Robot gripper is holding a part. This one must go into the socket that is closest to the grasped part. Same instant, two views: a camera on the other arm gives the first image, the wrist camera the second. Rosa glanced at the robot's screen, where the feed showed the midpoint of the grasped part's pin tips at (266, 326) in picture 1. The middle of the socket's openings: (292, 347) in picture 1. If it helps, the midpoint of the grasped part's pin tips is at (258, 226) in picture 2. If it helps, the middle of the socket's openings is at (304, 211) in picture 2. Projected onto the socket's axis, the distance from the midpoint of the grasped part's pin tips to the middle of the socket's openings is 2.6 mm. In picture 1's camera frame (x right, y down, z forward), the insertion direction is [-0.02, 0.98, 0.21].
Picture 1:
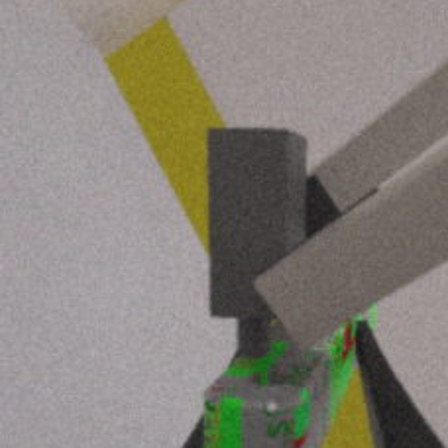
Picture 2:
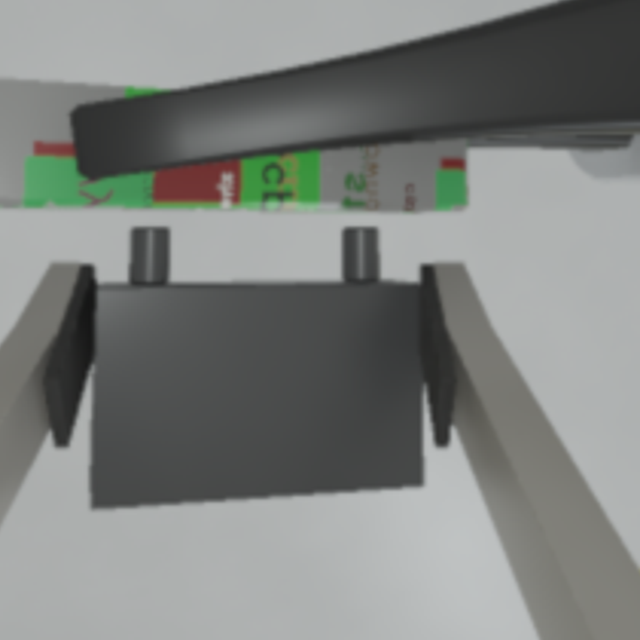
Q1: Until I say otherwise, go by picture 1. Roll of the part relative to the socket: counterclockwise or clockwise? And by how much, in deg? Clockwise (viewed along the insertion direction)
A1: counterclockwise, 10 degrees
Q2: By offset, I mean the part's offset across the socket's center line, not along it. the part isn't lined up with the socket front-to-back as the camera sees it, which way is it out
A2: back, away from the camera
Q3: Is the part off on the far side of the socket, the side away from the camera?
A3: Yes
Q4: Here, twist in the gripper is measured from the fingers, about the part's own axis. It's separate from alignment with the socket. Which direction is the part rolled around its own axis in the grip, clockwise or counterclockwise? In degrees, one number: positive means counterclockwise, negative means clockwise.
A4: -14
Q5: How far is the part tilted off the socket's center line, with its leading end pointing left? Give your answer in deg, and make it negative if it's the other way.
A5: 0
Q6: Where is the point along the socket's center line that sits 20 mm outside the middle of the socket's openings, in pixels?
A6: (293, 259)
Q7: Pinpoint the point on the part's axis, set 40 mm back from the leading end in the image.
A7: (267, 151)
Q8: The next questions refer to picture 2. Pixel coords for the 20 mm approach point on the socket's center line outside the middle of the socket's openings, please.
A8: (304, 330)
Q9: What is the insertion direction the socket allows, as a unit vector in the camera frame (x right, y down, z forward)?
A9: [0.00, -0.99, 0.15]
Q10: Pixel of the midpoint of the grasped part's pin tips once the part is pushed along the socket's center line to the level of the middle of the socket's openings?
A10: (258, 211)
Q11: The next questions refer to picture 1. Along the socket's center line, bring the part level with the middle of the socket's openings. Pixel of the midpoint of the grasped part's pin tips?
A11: (266, 336)
